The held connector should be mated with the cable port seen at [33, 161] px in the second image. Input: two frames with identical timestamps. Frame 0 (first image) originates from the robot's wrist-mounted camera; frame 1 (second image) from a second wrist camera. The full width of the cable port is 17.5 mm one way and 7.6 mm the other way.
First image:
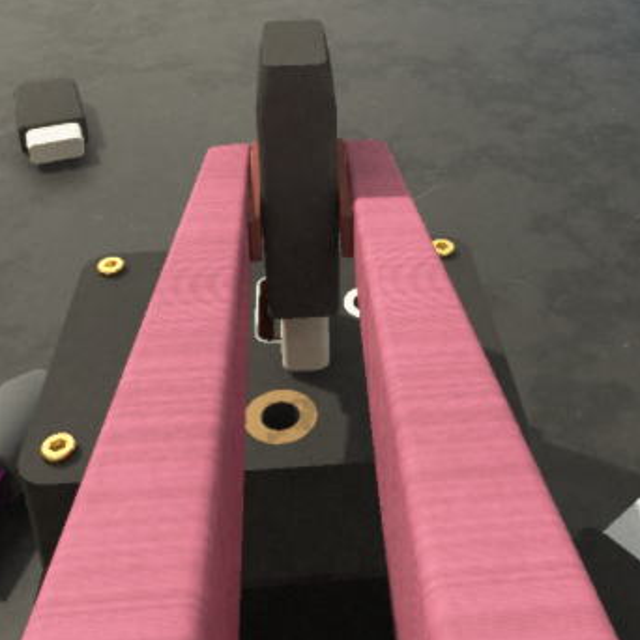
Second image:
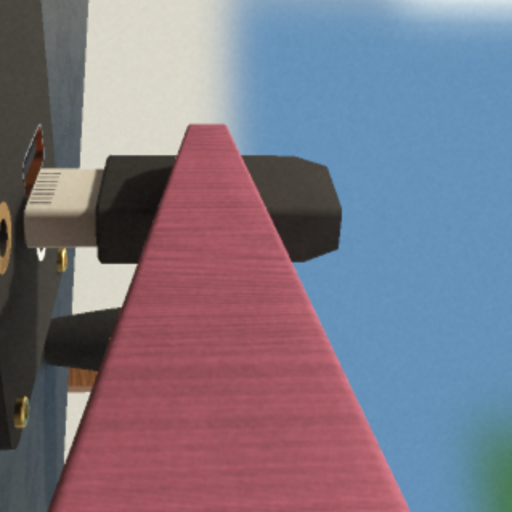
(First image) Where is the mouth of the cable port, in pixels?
(280, 307)

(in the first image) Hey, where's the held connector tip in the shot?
(305, 335)

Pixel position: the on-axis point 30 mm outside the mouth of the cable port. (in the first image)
(270, 154)

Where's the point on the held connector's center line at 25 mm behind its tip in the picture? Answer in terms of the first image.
(299, 203)

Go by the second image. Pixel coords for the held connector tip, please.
(33, 206)

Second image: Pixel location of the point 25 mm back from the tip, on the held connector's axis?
(181, 206)

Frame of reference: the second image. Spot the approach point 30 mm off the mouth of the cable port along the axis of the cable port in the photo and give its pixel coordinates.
(203, 160)

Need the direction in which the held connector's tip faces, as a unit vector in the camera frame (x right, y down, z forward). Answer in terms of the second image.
[-1.00, -0.01, -0.09]

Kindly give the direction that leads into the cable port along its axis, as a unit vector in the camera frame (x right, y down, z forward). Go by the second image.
[-1.00, 0.00, -0.09]

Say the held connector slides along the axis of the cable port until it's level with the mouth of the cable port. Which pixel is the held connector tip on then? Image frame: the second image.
(26, 206)

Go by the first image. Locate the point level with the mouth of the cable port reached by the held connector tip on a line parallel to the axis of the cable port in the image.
(305, 340)

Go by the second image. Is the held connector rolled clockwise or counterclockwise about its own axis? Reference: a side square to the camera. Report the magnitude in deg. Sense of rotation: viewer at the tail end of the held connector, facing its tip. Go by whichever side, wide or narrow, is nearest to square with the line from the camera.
Counterclockwise, 30 degrees

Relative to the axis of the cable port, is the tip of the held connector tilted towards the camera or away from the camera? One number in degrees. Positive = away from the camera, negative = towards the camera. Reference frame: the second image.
0

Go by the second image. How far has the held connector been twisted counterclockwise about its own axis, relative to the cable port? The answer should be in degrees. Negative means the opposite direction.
0

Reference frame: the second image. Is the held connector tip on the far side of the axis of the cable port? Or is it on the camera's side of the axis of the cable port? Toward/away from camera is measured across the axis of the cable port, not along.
Camera's side

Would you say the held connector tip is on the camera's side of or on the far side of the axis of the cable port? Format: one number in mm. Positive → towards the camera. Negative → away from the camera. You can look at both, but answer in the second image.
6.2

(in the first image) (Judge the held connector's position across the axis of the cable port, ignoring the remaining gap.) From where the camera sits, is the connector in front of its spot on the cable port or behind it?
in front
